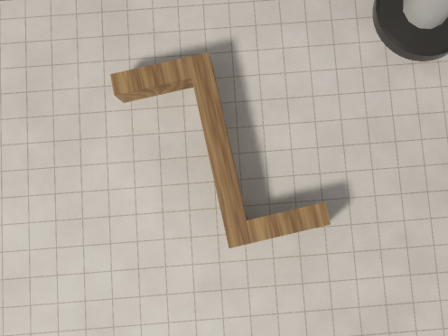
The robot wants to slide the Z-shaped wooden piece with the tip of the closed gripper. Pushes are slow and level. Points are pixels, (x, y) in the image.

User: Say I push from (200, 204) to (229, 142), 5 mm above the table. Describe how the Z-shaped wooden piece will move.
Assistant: It slides, and turns counterclockwise by about 20° (seen from above).
